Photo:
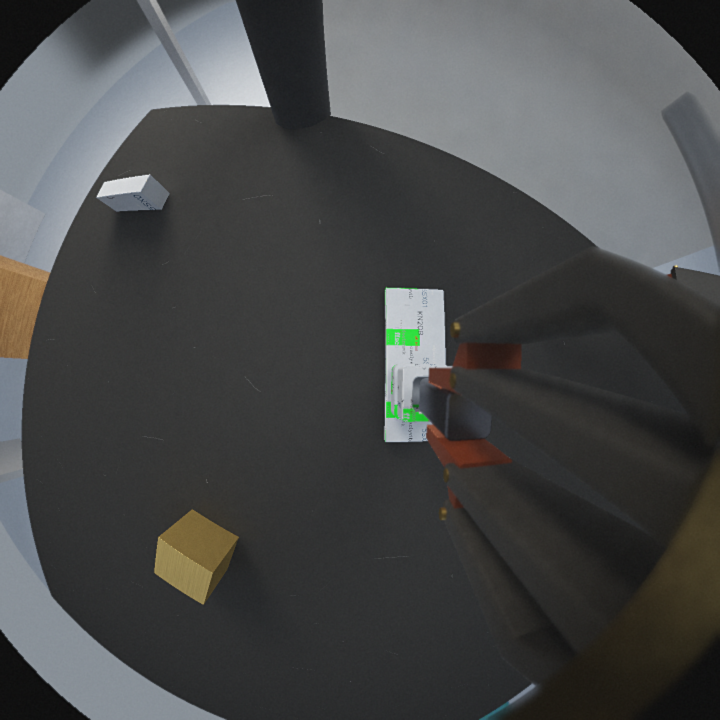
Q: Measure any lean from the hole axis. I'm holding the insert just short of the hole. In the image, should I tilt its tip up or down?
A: Down
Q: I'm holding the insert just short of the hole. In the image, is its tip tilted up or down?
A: Up
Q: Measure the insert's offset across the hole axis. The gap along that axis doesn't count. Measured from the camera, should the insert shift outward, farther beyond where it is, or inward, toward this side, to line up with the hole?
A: Inward
